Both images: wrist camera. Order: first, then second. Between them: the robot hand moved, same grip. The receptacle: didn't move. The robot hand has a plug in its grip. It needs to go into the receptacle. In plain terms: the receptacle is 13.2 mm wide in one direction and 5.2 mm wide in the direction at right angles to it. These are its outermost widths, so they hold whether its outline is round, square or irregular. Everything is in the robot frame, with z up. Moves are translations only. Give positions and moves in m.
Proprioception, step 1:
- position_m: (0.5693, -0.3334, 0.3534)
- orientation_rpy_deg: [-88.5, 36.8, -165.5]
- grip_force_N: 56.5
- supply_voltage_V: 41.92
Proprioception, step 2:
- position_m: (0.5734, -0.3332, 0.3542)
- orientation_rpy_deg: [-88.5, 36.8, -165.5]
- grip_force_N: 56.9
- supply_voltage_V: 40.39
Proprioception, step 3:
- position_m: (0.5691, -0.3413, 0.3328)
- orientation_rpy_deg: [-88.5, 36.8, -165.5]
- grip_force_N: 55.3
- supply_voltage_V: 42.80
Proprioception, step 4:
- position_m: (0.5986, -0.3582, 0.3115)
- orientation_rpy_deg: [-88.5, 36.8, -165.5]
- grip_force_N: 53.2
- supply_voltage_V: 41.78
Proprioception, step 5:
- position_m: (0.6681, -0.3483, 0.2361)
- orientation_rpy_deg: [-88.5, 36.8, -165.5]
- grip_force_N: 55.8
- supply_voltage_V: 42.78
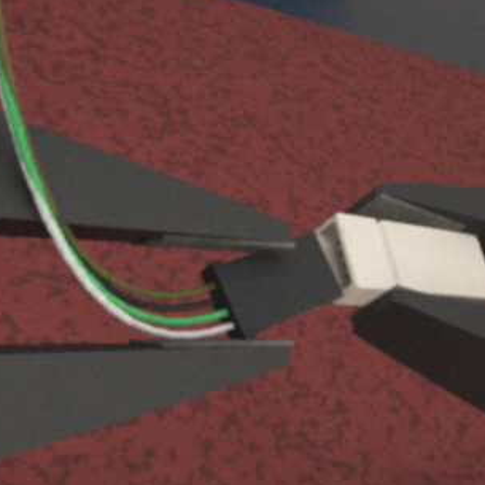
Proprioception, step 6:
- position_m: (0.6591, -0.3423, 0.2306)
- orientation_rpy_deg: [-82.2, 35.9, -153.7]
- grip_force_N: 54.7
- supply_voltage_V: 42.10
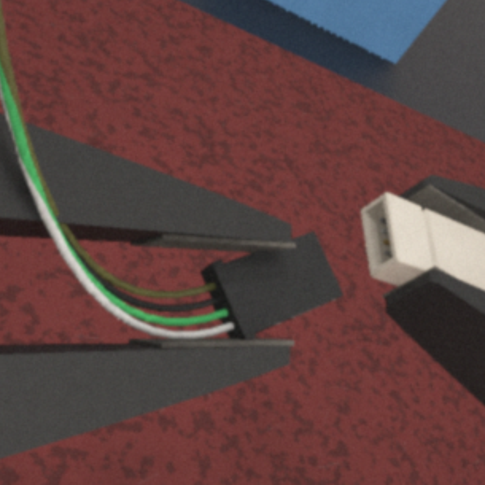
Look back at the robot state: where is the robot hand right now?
(0.6591, -0.3423, 0.2306)
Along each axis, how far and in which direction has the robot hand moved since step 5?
(-0.0090, 0.0060, -0.0055)
